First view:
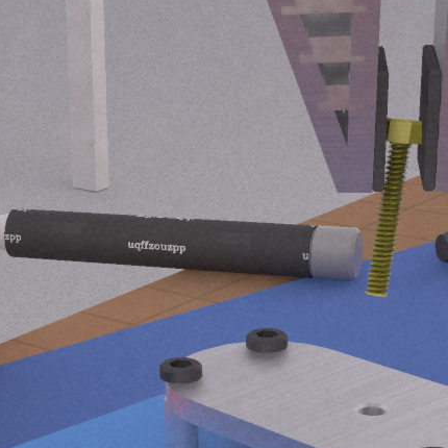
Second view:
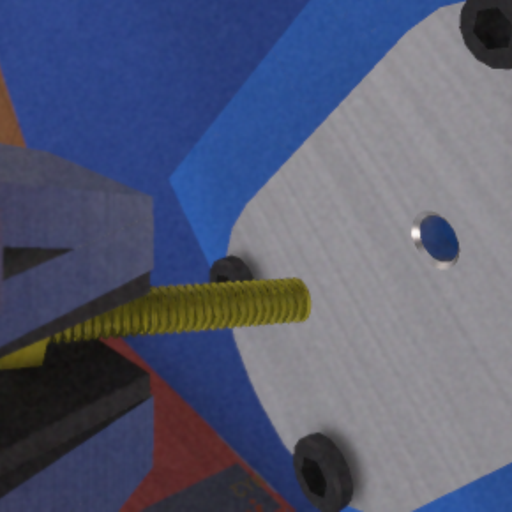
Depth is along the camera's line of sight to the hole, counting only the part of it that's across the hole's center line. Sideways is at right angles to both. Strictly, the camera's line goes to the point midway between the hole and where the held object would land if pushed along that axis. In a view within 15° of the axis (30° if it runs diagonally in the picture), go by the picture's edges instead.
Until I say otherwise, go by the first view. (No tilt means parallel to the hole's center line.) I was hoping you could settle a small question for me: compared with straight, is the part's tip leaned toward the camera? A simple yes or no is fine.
Yes
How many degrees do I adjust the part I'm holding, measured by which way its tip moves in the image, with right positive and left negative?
7°
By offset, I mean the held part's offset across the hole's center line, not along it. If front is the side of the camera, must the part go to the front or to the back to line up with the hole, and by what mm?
To the back, 1 mm.
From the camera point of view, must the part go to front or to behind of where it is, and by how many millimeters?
To behind, 1 mm
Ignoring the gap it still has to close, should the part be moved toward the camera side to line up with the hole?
No
